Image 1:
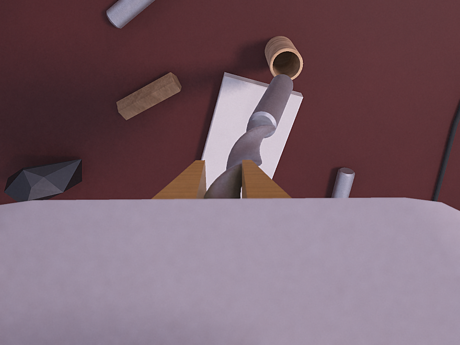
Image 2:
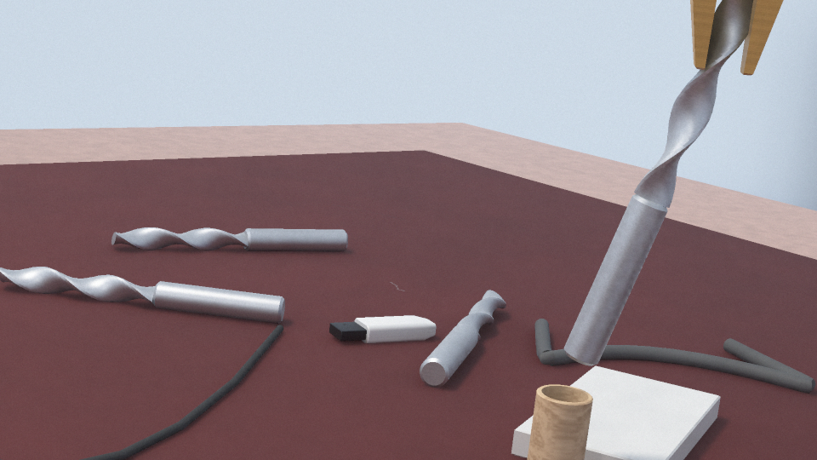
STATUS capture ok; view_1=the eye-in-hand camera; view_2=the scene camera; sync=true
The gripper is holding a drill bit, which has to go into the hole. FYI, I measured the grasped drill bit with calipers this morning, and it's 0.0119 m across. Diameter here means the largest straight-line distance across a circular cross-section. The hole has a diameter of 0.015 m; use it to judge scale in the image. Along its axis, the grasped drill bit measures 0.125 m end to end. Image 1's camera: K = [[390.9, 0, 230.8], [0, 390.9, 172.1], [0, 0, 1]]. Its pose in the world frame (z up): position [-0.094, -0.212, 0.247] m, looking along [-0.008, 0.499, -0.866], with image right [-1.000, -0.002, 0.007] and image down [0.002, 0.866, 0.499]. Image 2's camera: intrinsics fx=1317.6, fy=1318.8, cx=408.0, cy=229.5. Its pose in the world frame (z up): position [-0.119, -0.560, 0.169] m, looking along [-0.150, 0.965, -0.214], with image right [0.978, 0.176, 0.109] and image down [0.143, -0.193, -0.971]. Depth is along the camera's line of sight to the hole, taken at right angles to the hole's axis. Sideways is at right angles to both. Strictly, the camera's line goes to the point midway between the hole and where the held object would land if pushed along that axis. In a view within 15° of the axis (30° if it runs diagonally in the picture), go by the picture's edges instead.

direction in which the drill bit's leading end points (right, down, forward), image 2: [-0.37, 0.90, 0.24]
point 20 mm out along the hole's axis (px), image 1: [291, 75]
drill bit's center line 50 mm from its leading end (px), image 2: [643, 218]
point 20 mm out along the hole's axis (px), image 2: [573, 333]

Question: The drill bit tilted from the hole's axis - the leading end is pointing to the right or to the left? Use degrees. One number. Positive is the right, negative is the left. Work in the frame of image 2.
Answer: -15

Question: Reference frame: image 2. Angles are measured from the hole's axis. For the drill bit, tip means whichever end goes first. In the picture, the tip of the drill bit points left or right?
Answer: left
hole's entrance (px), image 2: [564, 393]
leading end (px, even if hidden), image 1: [282, 84]
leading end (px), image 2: [579, 358]
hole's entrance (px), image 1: [286, 65]

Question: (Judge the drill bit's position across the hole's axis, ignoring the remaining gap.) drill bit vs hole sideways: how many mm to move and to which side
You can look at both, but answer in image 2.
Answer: 3.0 mm, left

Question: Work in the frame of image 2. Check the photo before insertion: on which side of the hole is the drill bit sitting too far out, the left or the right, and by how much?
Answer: The right, 3.0 mm
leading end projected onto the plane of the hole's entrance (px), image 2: [575, 388]
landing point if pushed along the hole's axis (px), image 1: [280, 79]

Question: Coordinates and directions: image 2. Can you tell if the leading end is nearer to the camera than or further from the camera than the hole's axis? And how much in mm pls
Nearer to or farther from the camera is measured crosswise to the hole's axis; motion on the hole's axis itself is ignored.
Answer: further, 7.5 mm

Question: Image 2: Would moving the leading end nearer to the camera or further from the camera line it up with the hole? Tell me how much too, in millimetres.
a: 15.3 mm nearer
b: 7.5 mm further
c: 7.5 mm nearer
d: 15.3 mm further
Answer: c

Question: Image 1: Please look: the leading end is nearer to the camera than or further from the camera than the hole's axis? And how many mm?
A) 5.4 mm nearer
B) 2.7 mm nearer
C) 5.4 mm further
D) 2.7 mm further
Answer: C
